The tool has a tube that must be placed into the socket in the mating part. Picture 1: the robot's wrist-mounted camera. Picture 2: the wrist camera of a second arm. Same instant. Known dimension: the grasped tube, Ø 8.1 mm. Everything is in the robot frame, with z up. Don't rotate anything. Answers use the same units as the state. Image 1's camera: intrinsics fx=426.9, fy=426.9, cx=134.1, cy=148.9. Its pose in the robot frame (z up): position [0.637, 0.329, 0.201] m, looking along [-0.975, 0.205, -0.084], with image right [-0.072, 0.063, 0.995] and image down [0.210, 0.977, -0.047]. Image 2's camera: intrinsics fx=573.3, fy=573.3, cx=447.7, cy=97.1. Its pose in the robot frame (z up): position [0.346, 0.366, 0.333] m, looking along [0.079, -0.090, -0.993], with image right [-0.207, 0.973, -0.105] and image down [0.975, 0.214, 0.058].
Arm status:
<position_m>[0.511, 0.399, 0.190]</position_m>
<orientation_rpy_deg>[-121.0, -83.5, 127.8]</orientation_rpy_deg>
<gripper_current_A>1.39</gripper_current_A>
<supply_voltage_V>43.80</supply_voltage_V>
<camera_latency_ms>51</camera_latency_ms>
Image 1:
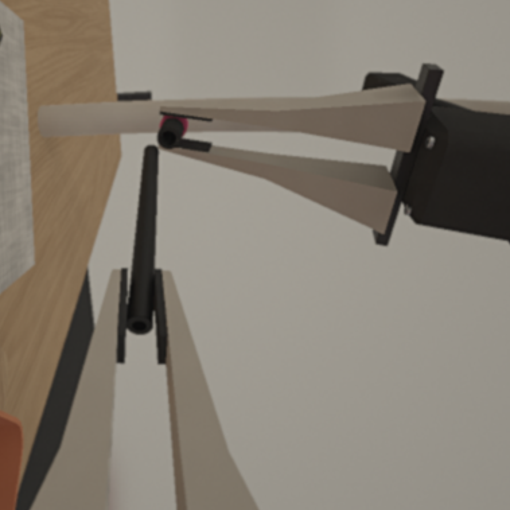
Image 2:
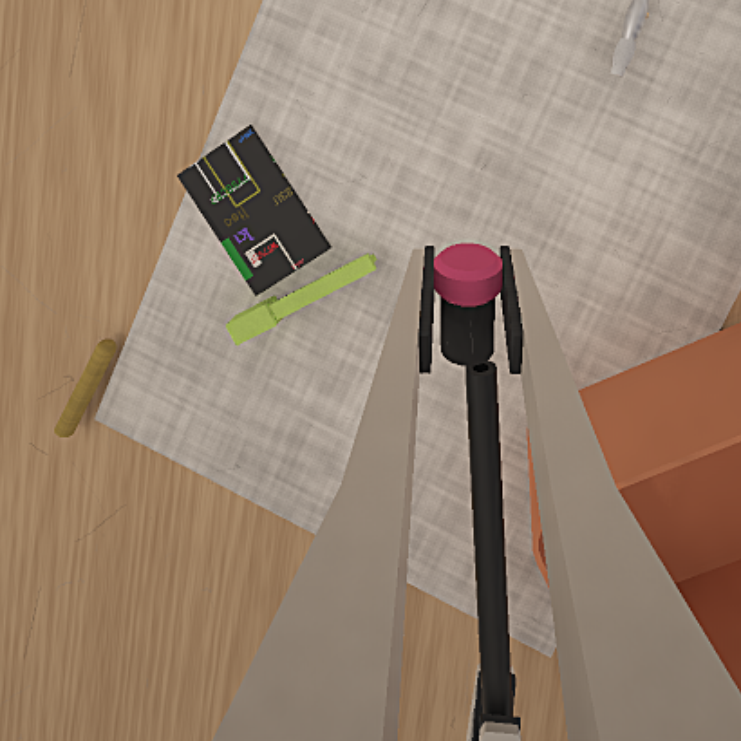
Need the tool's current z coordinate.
0.190
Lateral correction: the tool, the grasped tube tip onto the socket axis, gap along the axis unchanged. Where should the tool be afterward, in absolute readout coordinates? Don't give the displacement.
[0.513, 0.396, 0.197]
